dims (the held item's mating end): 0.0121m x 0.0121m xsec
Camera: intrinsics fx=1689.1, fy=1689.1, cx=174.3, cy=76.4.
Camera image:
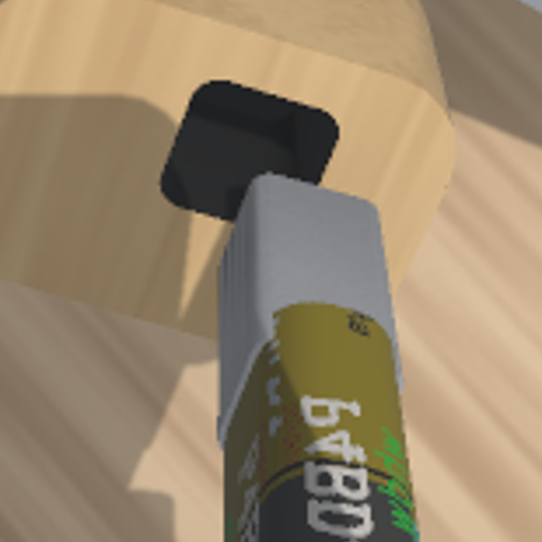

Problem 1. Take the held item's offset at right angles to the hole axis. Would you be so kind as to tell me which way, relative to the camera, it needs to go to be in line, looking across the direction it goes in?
Toward the camera
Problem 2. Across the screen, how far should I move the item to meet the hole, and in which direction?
4.1 mm to the left
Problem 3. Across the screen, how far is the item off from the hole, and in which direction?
4.1 mm to the right
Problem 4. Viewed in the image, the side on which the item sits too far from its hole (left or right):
Right
